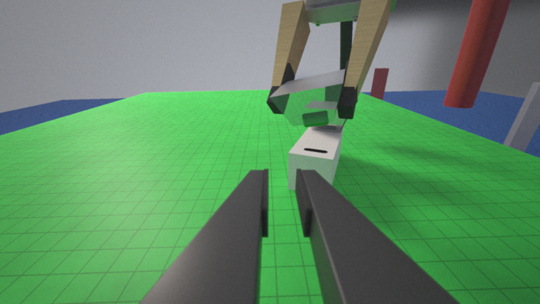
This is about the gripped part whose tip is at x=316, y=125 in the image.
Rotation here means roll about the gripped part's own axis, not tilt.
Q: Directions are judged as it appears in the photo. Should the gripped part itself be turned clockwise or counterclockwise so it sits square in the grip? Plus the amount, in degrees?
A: 8° clockwise
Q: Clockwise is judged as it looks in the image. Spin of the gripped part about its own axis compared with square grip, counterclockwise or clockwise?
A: counterclockwise
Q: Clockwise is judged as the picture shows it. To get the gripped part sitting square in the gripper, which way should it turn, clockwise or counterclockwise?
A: clockwise
